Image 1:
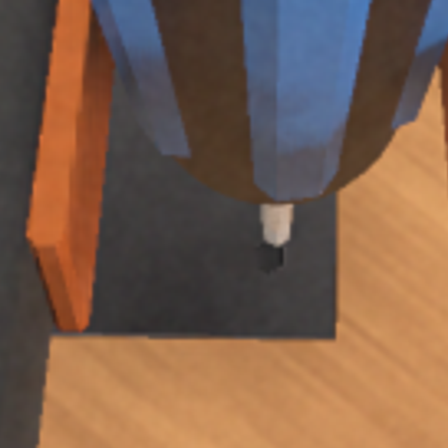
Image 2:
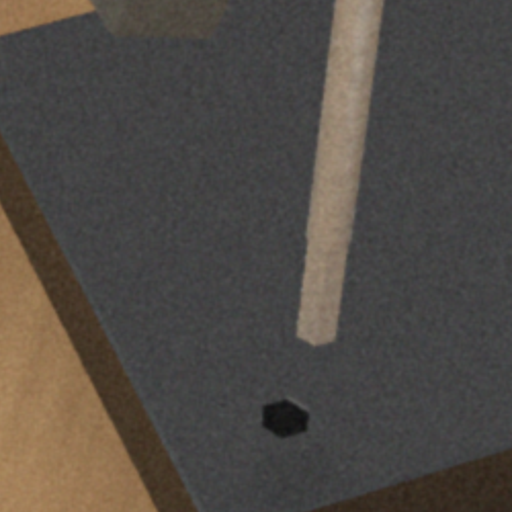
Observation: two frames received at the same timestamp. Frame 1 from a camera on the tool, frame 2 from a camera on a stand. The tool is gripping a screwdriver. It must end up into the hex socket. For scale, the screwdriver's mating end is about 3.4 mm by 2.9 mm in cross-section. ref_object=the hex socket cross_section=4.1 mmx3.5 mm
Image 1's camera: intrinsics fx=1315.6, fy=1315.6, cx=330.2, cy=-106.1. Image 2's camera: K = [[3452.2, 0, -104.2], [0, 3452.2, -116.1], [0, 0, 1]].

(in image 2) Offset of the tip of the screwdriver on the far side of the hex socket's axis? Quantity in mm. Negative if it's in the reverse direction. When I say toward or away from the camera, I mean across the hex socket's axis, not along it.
1.2
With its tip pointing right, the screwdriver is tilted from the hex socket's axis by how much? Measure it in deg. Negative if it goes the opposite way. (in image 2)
-1
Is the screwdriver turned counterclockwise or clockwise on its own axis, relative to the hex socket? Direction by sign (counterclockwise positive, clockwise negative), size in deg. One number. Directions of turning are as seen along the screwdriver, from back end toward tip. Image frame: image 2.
1
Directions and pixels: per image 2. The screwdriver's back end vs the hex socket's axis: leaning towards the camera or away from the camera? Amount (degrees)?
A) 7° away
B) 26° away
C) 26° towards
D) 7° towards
A
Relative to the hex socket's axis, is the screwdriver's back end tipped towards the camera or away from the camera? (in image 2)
away
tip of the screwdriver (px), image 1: [276, 232]
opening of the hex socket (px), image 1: [269, 256]
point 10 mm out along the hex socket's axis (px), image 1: [278, 250]
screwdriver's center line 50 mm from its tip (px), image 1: [277, 132]
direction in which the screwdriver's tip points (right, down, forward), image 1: [-0.04, 0.41, 0.91]
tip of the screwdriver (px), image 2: [316, 332]
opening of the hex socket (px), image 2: [284, 417]
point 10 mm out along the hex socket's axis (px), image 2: [292, 336]
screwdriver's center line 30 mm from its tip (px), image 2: [355, 30]
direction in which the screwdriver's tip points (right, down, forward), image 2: [-0.02, 0.81, 0.58]
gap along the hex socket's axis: 9.4 mm
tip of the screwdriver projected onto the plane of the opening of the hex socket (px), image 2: [308, 408]
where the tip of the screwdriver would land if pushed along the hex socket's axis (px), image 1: [268, 239]
